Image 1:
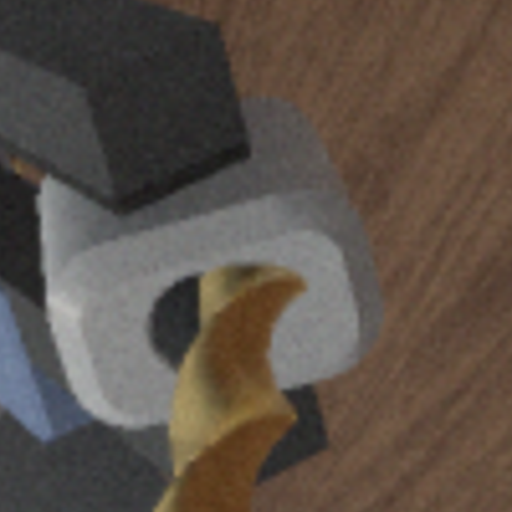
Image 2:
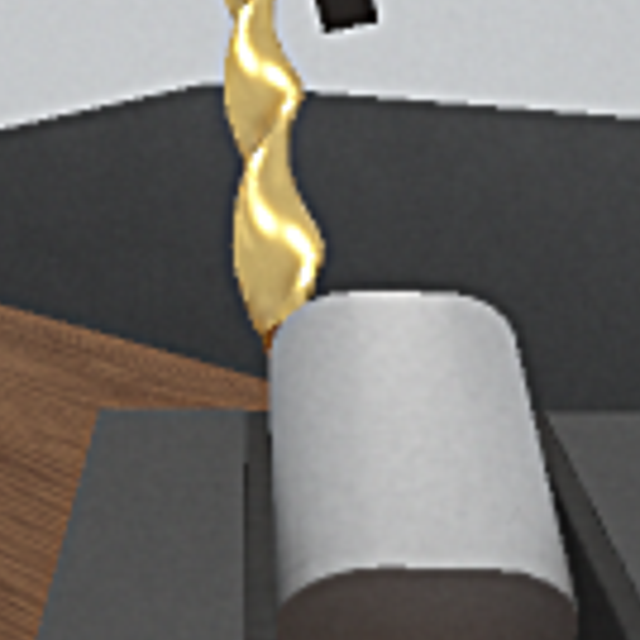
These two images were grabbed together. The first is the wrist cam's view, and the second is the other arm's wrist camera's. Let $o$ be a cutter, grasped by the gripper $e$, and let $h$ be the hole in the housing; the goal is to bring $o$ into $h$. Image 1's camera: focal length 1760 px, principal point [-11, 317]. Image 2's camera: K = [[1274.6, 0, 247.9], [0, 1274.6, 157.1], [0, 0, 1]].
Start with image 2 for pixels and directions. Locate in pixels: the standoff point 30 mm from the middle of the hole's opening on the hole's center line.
[354, 160]
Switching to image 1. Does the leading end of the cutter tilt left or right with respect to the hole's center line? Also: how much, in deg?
Right, 11 degrees
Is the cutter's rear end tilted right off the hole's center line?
No
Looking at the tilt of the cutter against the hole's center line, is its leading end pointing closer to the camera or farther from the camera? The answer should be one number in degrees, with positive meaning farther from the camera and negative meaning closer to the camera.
4
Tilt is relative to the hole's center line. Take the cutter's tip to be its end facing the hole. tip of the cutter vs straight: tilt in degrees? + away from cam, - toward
+4°
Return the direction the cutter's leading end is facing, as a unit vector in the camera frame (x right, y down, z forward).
[0.20, -0.43, 0.88]
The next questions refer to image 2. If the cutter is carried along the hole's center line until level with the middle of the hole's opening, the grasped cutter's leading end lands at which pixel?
[289, 427]
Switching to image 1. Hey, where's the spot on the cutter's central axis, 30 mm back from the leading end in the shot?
[221, 492]
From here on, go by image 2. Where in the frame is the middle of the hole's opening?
[378, 390]
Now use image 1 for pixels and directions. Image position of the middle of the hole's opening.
[206, 325]
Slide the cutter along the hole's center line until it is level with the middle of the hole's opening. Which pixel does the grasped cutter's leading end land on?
[238, 238]
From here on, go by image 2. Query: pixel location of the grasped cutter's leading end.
[287, 350]
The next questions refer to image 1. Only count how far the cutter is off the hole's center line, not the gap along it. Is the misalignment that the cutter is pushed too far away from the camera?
No
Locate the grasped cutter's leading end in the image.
[253, 284]
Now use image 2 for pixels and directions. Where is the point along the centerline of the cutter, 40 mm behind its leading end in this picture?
[258, 33]
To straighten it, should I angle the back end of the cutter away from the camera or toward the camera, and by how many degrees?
Away from the camera, 11 degrees
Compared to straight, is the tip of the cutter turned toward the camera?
No
